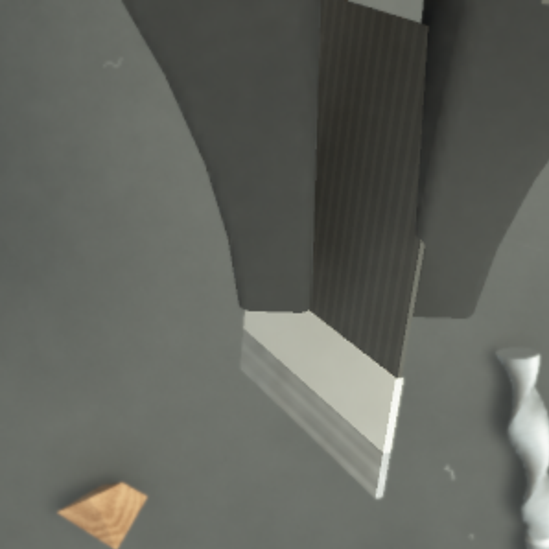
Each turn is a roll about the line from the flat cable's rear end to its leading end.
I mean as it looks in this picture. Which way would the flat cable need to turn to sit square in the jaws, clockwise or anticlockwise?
clockwise
